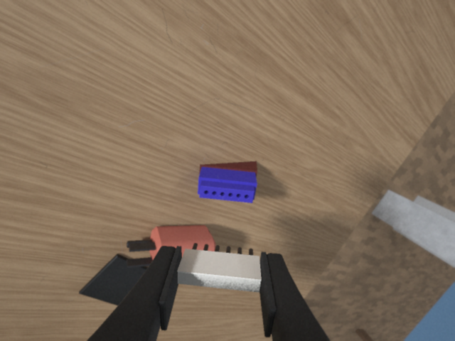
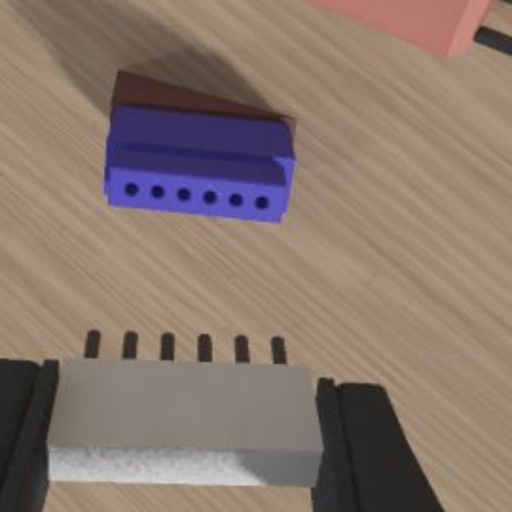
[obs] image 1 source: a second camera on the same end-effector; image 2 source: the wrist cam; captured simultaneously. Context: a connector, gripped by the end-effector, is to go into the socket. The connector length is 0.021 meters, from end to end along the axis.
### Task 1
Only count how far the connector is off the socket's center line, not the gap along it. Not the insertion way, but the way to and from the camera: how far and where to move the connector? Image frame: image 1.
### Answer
2.3 mm closer to the camera
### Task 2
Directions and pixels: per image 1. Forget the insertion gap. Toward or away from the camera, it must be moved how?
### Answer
Toward the camera
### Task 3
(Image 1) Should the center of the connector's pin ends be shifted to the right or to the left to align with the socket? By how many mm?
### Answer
0.2 mm right
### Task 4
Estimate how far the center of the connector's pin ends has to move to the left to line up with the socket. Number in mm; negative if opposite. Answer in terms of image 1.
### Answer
-0.2
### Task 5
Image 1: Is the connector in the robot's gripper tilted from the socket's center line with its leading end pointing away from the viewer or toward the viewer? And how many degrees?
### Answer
4 degrees away
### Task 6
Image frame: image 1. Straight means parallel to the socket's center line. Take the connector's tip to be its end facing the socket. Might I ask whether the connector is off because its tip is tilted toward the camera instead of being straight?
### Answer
No
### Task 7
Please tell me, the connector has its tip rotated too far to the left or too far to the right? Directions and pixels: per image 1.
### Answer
Too far to the right.
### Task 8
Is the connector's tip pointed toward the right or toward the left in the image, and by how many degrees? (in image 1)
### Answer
Toward the right, 3°
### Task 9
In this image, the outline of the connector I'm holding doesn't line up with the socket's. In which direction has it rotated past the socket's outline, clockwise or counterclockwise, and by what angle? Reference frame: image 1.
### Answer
Counterclockwise, 2°.
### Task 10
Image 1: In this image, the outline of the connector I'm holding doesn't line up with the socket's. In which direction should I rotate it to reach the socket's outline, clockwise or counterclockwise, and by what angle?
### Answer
Clockwise, 2°.
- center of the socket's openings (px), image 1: (226, 194)
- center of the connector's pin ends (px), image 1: (223, 247)
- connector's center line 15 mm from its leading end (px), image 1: (219, 271)
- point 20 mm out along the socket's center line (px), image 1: (225, 212)
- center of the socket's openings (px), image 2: (196, 196)
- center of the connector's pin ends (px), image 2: (186, 338)
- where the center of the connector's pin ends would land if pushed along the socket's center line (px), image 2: (198, 185)
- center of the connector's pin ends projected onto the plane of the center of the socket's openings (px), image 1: (226, 198)
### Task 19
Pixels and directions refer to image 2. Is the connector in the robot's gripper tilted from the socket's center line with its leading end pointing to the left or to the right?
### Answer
left
